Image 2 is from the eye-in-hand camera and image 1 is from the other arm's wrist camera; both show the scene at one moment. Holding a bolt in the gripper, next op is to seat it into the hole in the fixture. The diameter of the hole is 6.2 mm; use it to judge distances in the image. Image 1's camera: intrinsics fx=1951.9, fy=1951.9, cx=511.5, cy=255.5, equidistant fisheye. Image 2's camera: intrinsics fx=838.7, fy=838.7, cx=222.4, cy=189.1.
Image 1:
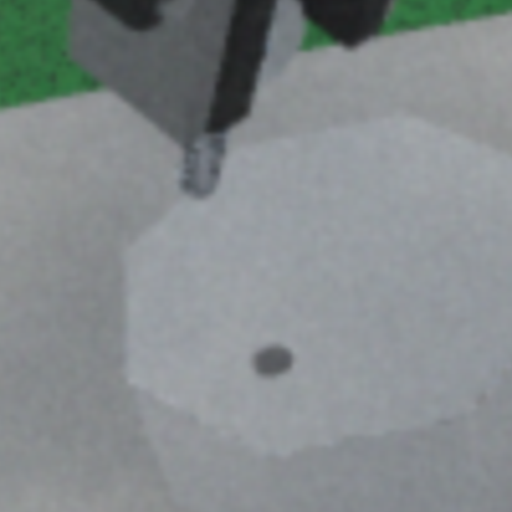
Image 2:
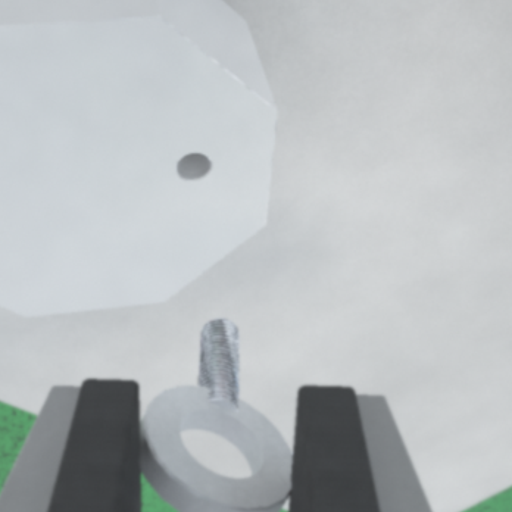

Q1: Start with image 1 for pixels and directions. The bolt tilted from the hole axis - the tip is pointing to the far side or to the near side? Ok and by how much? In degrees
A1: 9.2° to the far side

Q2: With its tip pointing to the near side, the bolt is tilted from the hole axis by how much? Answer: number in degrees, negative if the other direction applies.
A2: -9.2
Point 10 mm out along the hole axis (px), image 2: (202, 206)
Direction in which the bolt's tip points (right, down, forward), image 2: [0.01, -0.41, 0.91]
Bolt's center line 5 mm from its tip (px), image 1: (201, 158)
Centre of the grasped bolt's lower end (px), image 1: (196, 183)
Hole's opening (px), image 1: (272, 360)
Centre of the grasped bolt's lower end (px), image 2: (220, 332)
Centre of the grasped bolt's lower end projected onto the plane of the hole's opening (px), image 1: (244, 342)

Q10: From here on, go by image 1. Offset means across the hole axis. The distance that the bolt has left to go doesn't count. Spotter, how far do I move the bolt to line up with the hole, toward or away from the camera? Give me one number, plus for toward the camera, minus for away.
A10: +5 mm

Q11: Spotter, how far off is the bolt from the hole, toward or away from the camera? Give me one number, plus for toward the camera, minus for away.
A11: -5 mm
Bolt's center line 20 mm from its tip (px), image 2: (217, 418)
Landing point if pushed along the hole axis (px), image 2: (190, 192)
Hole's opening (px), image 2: (193, 167)

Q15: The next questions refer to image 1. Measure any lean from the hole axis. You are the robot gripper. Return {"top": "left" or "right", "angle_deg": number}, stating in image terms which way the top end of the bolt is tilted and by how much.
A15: {"top": "right", "angle_deg": 20.1}

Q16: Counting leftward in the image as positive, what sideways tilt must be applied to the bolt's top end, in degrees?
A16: 20.1°
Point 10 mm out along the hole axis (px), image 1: (258, 312)
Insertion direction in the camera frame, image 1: [0.11, 0.71, 0.70]

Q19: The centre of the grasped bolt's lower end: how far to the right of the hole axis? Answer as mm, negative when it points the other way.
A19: -3

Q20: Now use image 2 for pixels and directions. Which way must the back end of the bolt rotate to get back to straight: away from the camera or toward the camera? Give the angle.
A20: Away from the camera, 20.7°

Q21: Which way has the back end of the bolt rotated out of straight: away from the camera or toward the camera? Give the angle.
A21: Toward the camera, 20.7°
